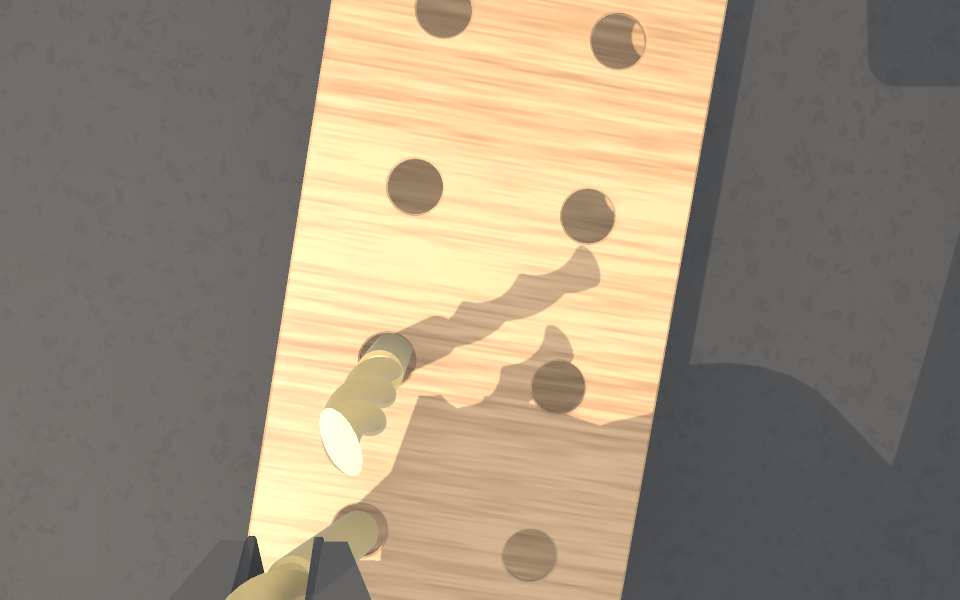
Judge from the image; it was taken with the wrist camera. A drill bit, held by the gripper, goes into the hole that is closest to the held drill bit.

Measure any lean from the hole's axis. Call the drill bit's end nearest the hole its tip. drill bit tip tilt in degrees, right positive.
9
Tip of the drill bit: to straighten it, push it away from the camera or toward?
Toward
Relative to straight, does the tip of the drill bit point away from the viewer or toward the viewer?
away
